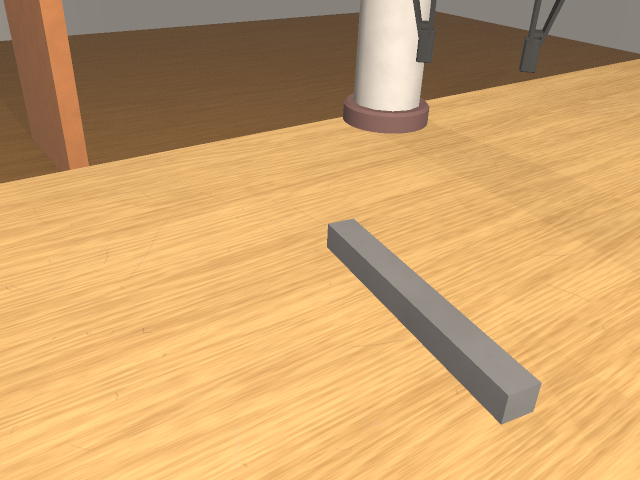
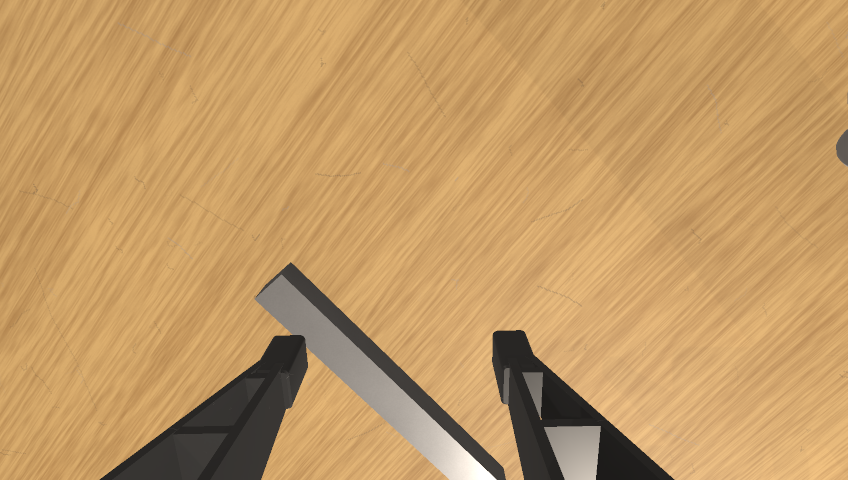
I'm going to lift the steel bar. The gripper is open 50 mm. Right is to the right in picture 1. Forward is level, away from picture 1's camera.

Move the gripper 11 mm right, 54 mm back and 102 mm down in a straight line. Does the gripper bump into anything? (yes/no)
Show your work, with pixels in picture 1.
Path of the gripper's tip: [474, 65] to [484, 264]
Height above the table: 119 mm to 17 mm
Nothing is in the way.
Answer: no
